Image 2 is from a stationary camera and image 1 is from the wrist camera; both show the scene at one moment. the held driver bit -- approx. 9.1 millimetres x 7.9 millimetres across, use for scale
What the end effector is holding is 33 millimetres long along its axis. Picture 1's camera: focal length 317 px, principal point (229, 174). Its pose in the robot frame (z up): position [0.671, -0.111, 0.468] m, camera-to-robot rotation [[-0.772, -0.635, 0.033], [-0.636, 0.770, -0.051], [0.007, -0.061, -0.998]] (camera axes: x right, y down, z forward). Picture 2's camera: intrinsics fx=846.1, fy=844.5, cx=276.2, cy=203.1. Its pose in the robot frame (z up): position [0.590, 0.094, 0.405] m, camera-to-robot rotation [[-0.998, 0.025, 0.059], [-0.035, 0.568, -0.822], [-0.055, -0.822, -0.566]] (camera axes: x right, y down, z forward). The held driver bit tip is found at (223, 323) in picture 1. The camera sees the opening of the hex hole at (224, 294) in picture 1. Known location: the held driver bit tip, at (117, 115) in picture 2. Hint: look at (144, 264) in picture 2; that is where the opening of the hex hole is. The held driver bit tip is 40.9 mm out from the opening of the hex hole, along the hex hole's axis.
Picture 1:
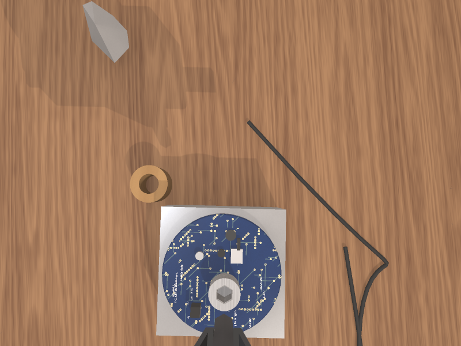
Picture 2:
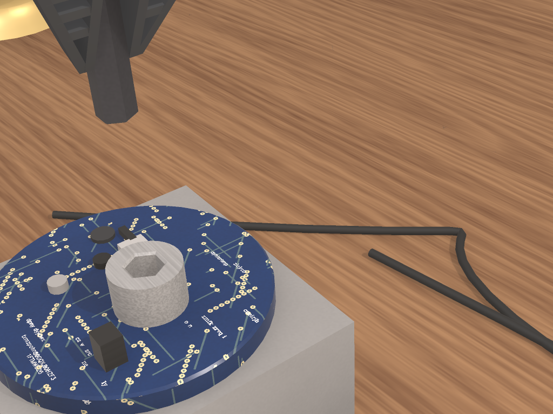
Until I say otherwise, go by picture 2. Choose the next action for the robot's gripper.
It's lined up and straight, so push it straight in.
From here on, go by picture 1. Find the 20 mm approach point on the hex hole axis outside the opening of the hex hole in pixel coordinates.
(224, 306)
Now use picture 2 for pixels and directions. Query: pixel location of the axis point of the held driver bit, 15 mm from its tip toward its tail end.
(105, 51)
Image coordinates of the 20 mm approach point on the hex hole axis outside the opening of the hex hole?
(131, 196)
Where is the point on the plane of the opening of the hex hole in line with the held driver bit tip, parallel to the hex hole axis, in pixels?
(144, 264)
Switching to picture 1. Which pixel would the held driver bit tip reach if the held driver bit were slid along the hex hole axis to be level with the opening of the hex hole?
(224, 294)
